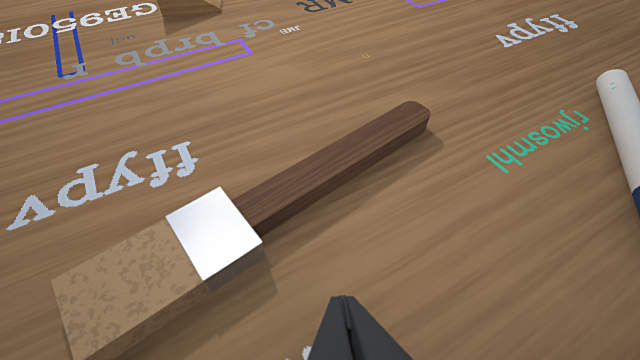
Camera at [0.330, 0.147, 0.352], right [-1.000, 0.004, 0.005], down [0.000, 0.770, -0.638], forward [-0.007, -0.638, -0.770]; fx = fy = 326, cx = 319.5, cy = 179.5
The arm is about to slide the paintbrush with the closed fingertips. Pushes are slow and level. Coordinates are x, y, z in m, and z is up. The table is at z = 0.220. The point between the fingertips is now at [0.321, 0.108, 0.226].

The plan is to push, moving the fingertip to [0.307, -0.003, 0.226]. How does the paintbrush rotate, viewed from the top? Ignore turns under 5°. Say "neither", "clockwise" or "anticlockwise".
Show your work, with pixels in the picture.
The push goes from [342, 314] to [356, 119].
In the picture, it goes mostly up.
The center of mass is at [261, 209].
The push's line passes right of the center of mass.
Pushing up, right of the center of mass, turns it counterclockwise.
Answer: anticlockwise
